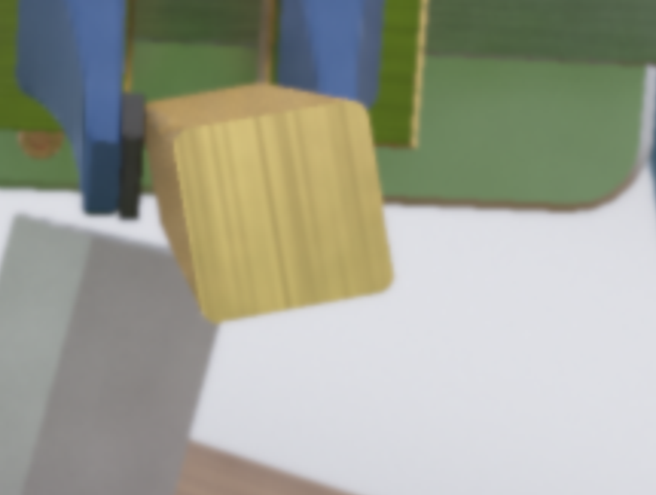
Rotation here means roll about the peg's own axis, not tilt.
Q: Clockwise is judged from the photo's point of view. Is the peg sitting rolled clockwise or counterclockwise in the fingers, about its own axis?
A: Counterclockwise
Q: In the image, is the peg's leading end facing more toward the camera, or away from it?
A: Toward
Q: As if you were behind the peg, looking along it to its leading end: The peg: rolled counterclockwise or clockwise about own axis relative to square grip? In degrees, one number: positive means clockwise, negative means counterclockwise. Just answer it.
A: 12
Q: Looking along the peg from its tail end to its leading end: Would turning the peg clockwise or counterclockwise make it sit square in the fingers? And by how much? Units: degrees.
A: 12° counterclockwise
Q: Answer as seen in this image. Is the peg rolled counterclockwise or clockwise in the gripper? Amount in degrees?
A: 12° counterclockwise
